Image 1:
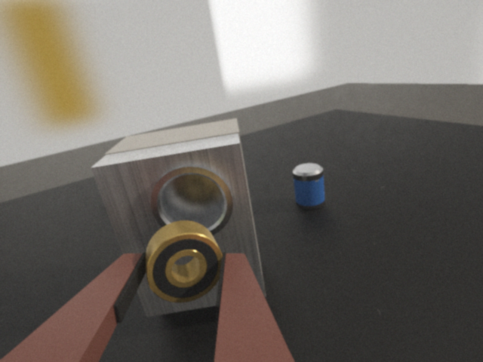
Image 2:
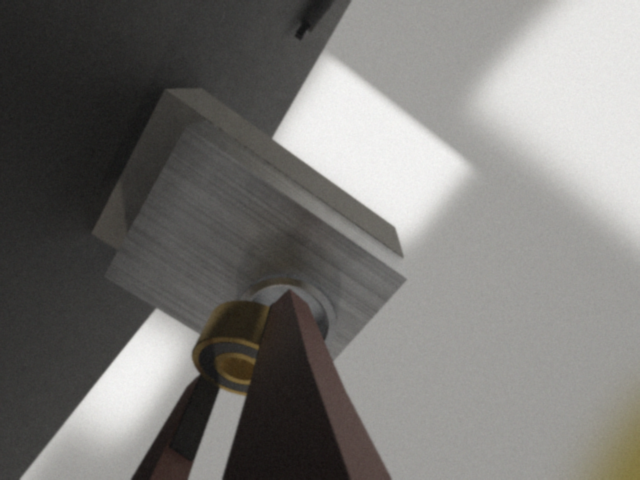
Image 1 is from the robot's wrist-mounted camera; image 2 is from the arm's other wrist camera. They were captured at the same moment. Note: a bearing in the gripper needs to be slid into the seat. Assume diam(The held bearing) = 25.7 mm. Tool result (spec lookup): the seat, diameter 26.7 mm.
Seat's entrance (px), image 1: (192, 205)
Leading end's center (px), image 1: (182, 253)
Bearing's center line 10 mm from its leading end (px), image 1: (185, 266)
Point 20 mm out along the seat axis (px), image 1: (186, 230)
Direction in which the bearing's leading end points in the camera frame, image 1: [-0.32, -0.22, 0.92]
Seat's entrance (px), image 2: (285, 323)
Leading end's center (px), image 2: (253, 332)
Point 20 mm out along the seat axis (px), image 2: (273, 363)
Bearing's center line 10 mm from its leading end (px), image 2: (241, 363)
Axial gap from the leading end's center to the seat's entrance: 18.7 mm
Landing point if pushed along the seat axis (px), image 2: (267, 298)
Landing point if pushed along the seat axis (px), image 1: (187, 226)
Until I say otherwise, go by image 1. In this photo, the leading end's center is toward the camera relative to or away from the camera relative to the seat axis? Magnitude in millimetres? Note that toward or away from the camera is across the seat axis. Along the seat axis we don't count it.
10.7 mm away
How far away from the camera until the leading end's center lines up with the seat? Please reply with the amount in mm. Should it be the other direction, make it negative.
-10.7
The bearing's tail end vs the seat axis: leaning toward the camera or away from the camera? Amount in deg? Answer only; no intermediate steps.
12° toward
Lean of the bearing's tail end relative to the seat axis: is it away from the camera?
No
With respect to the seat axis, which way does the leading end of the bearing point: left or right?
Left
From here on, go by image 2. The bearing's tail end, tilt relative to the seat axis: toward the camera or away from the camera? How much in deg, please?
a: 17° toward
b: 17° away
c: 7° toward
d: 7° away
b
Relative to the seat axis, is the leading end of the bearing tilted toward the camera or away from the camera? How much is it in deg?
17° toward
